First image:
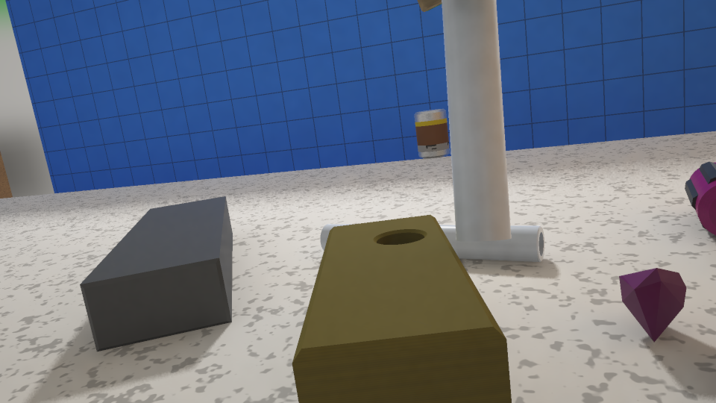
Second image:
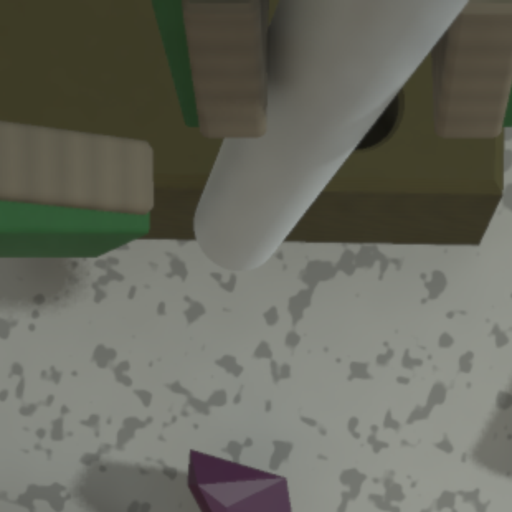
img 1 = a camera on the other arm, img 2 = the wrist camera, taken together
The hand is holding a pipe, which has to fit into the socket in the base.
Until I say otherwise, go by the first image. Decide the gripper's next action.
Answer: Tilt the pipe's tail end 2 deg left and 13 deg closer to the camera, pivoting on its tip. Shift the pipe 21 mm left and 15 mm farther from the camera. Then push it straight in.
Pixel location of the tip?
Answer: (483, 239)
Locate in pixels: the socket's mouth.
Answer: (400, 236)
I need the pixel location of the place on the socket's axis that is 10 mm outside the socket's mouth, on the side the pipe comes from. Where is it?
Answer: (395, 201)
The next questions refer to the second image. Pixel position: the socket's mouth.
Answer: (354, 102)
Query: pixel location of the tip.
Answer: (237, 226)
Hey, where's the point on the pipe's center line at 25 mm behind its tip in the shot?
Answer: (265, 177)
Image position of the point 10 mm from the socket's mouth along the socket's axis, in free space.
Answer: (357, 71)
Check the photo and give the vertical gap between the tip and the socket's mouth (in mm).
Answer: 2
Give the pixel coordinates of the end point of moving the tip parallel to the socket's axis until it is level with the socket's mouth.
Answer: (238, 230)
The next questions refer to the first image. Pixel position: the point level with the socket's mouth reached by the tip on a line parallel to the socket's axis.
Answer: (484, 245)
